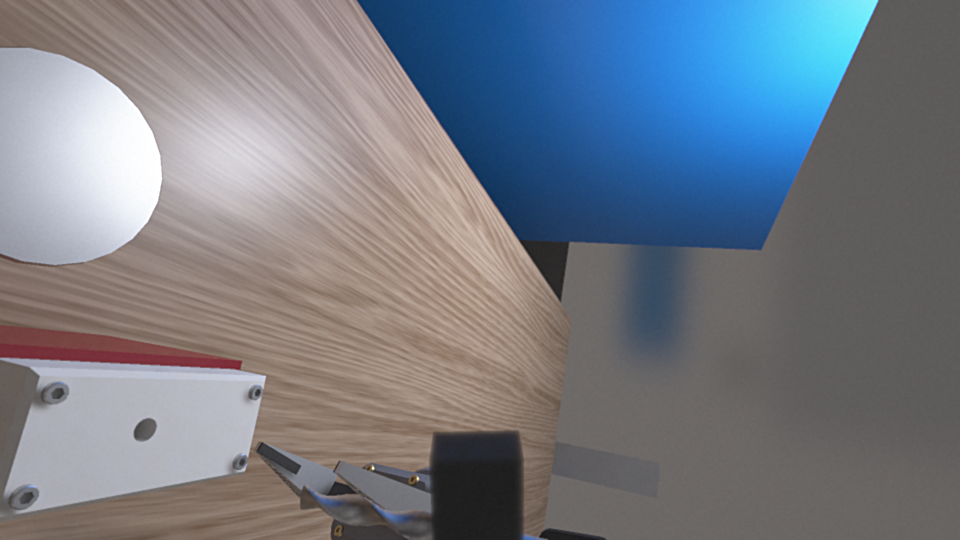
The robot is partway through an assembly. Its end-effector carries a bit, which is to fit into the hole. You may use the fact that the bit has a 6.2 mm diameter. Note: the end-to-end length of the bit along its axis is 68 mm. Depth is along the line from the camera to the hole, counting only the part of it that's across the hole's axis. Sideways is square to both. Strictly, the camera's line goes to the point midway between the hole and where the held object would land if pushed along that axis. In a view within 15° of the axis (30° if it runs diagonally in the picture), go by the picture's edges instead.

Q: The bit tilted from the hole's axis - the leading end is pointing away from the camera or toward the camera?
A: toward
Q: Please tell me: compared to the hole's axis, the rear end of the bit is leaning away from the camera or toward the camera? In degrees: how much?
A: away, 13 degrees
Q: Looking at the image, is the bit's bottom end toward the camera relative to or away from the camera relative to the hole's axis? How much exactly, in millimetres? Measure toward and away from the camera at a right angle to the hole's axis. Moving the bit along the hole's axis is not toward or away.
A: toward, 1.3 mm
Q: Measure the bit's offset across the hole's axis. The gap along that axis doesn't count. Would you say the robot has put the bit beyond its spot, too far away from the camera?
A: No
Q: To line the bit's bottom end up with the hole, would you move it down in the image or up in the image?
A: up
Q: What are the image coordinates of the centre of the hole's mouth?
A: (145, 429)
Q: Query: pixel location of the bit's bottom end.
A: (303, 497)
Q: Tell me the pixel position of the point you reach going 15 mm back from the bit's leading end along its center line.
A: (365, 512)
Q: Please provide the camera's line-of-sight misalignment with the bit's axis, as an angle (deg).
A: 68 degrees
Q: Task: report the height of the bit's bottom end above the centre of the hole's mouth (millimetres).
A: 59.4 mm
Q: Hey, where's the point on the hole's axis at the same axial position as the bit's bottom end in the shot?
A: (313, 479)
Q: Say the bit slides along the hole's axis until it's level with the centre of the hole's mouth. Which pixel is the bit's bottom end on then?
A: (132, 443)
